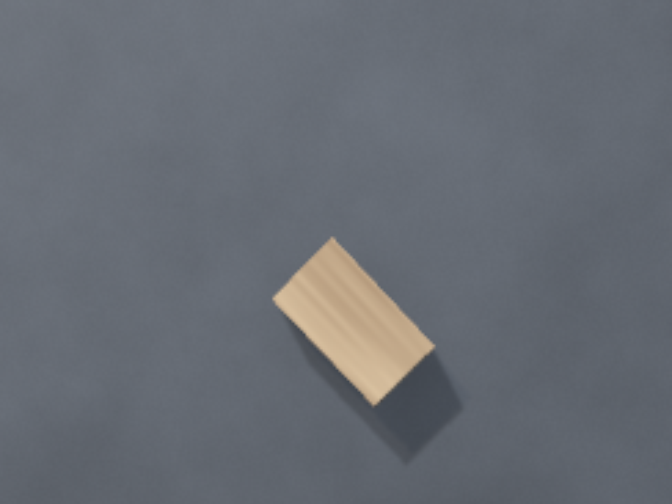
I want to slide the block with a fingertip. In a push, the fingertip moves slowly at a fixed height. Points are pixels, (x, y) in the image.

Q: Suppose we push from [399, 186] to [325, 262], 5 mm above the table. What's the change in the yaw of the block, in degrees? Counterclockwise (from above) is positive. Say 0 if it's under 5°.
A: 28
